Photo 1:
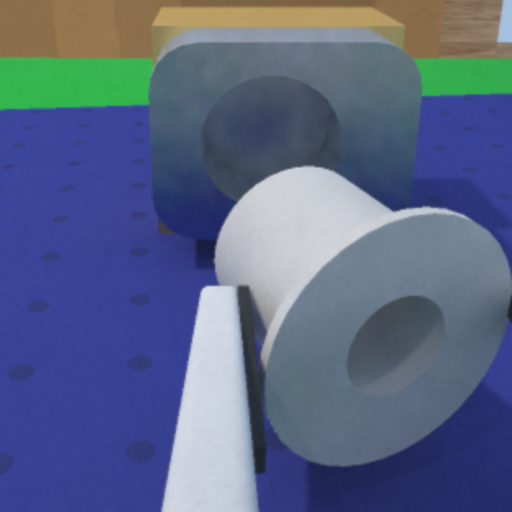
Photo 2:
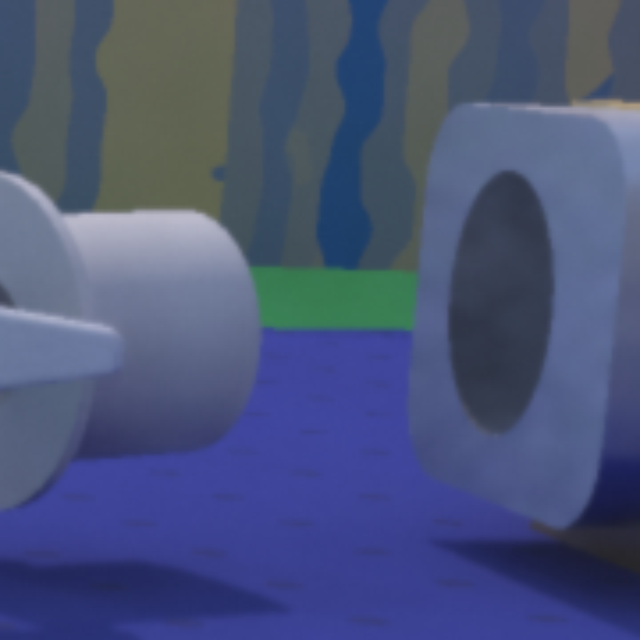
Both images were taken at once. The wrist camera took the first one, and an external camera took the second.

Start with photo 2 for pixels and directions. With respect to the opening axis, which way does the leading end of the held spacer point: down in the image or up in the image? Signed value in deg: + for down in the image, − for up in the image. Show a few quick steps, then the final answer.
Leading end at [183, 332]
10 mm back along its center line: [124, 335]
If it were straight, that would be at [112, 330]
The difference has a component of 4.5 px down in the image
At about 7.47 px/mm, that's 4.5 / 7.47 = 0.6 mm
Its back end leans asin(0.6 / 10) = 3° that way, so its leading end points up in the image
Final answer: -3

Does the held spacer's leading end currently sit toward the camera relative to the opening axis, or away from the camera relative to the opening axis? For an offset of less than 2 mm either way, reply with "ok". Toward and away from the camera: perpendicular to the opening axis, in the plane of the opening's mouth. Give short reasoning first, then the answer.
Photo 2: leading end at [183, 332], opening at [499, 304]
Photo 1: leading end at [292, 244], opening at [271, 145]
Let g be the gap along the axis, d the offset away from photo 2's camera, and s the offset downward in photo 2
s ≈ 4.9 mm
In photo 2 it looks 41.6 mm out along the axis: 0.92 g + 0.39 d = 41.6
In photo 1 it looks -1.0 mm across the axis (right is positive): -0.98 d - 0.18 s = -1.0
Solving: g = 45.2 mm, d = 0.1 mm
Final answer: ok

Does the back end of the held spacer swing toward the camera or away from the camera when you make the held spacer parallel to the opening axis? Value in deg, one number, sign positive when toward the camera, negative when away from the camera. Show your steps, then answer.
If it were straight, the held spacer would be seen about 73° from end-on
It's seen about 52° from end-on
Its back end leans 73 - 52 = 21° toward the camera, so its leading end points away from the camera
Final answer: -21
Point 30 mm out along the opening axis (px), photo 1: [283, 191]
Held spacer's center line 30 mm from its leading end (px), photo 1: [384, 334]
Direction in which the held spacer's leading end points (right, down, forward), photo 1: [-0.38, -0.33, 0.87]
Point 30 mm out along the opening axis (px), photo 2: [291, 298]
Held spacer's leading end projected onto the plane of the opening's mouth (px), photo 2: [496, 339]
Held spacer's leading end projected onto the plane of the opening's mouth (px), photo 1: [271, 162]

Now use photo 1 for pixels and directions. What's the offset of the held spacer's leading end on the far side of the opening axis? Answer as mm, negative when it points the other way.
4.8

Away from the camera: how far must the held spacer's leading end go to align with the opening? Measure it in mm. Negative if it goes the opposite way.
-4.8
